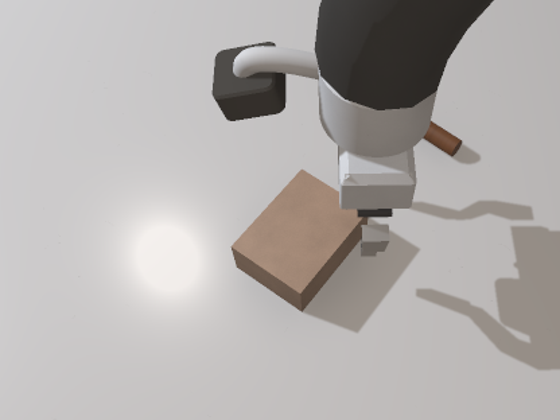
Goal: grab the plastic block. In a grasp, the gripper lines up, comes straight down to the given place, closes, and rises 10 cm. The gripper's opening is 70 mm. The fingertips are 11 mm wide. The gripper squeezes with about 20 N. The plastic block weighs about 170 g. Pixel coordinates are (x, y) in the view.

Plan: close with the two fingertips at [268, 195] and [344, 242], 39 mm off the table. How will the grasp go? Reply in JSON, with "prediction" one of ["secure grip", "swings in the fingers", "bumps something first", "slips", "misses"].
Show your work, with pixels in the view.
Way in: clear.
Between the pads: nothing. They close 5 mm short of it.
Answer: {"prediction": "misses"}
